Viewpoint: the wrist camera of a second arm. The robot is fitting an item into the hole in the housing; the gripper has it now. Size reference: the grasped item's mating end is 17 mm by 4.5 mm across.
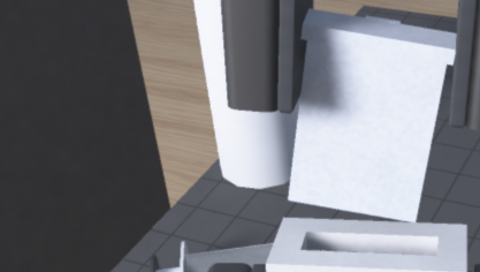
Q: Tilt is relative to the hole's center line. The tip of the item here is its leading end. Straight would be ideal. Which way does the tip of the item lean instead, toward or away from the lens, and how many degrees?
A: Away from the lens, 7°

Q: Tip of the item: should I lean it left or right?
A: Right.

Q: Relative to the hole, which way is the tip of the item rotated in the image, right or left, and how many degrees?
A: Left, 8 degrees

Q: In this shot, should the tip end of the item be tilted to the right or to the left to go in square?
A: It should be tilted to the right.

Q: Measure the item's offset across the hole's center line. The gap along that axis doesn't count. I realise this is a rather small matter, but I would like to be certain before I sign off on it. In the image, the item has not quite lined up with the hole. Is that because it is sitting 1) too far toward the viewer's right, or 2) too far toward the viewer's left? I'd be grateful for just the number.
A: 2

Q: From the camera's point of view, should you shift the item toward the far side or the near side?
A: The near side

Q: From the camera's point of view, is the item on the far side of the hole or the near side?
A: The far side

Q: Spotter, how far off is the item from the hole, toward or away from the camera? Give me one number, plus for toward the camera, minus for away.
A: -5.7 mm
